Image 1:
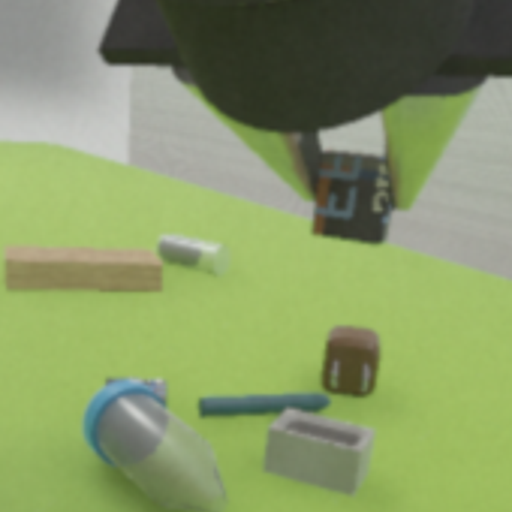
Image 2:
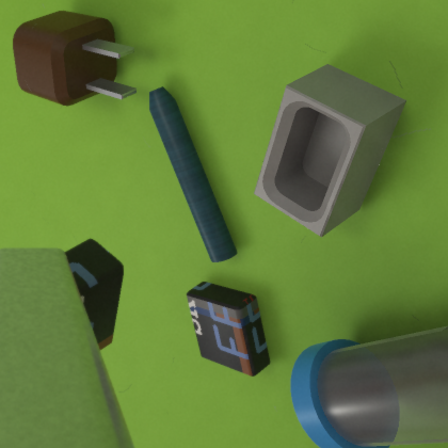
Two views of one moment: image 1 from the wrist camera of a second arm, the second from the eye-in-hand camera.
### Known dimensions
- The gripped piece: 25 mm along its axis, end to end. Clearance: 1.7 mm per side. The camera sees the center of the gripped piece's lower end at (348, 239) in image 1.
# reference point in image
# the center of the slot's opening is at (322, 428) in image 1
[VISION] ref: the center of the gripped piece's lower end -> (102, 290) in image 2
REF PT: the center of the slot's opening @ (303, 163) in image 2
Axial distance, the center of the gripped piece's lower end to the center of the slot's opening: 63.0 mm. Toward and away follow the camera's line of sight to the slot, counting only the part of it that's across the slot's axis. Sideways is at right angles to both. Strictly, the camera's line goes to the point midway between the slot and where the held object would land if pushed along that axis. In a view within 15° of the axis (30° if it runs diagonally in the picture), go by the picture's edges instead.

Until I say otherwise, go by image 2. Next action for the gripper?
It's lined up and straight, so slide it straight in.
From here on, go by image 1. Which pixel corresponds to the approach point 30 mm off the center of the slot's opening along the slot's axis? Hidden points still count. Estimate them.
(335, 343)
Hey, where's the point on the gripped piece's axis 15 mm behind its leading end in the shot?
(356, 187)
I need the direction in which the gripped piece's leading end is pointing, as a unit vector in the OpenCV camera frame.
[-0.08, 0.91, 0.41]
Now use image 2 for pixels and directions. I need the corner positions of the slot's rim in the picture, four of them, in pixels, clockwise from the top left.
(293, 104), (345, 131), (312, 219), (266, 191)
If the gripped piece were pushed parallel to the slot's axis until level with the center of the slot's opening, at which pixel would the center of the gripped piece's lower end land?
(302, 166)
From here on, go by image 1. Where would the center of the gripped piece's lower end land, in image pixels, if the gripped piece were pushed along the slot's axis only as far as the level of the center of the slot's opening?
(319, 427)
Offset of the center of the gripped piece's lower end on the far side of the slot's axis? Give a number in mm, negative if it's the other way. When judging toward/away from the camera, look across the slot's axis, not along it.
0.2
